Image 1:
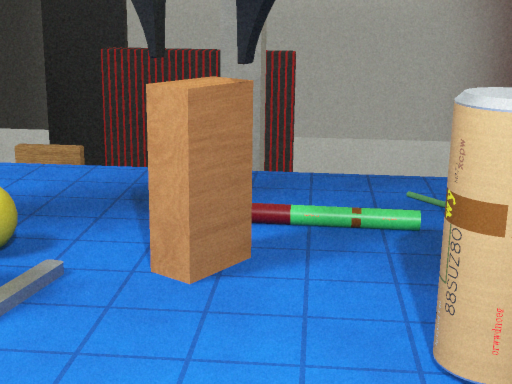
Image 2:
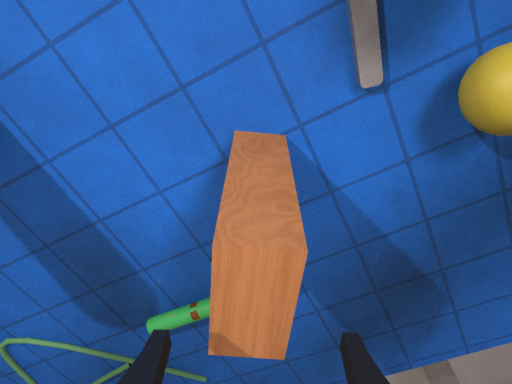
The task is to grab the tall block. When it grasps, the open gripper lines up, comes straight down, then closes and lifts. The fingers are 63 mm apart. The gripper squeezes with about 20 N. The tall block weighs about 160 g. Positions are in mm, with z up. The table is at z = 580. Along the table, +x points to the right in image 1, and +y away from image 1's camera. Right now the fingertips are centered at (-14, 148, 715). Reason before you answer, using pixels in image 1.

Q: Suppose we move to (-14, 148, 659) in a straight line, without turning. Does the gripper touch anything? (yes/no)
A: Path of the gripper's tip: (199, 60) to (200, 149)
Height above the table: 135 mm to 79 mm
Nothing is in the way.
Answer: no
